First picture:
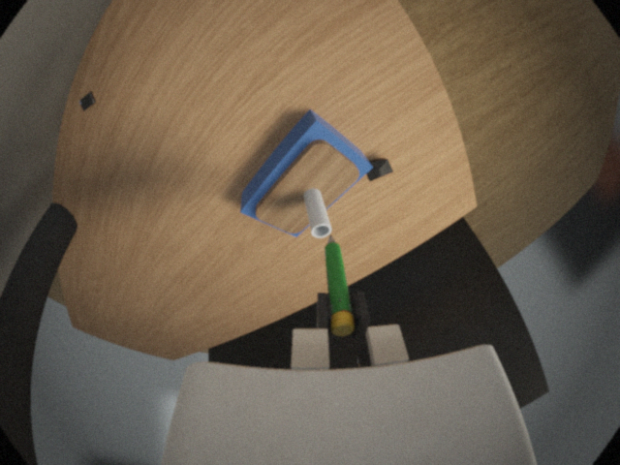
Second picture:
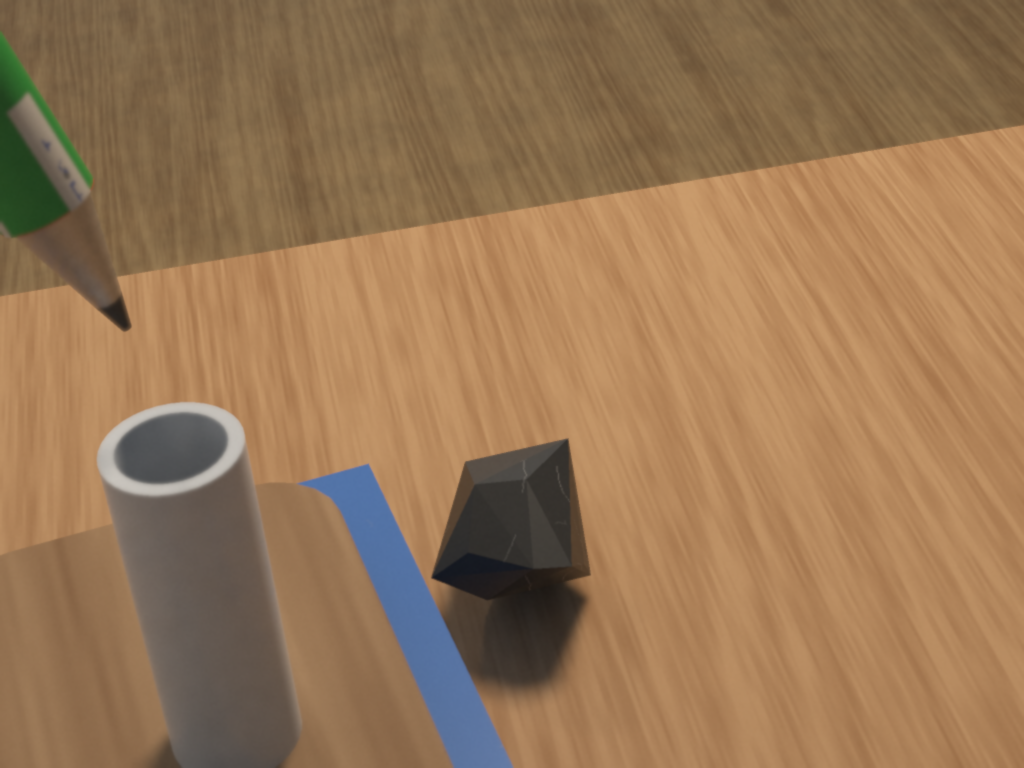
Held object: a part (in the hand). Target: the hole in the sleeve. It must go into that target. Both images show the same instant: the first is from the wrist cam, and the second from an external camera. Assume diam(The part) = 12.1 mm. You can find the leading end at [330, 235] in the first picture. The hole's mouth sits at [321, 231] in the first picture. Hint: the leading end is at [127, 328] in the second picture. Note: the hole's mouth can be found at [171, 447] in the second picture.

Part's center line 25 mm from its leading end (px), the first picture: [333, 254]
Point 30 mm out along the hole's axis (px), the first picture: [328, 259]
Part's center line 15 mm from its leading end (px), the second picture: [61, 227]
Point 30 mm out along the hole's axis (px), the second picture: [121, 232]
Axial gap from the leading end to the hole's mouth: 12 mm
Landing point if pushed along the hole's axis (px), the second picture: [146, 409]
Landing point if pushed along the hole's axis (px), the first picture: [327, 224]
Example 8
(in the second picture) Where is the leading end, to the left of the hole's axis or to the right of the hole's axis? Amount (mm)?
2 mm left
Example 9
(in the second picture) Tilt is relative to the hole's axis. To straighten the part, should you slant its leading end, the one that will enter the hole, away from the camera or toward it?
away
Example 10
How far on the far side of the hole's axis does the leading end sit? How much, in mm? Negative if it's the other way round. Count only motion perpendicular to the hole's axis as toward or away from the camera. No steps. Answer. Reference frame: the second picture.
9
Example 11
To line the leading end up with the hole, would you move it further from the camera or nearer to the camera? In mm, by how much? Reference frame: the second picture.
9 mm nearer
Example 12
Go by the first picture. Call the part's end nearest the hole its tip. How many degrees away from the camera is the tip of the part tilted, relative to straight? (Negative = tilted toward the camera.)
17.9°
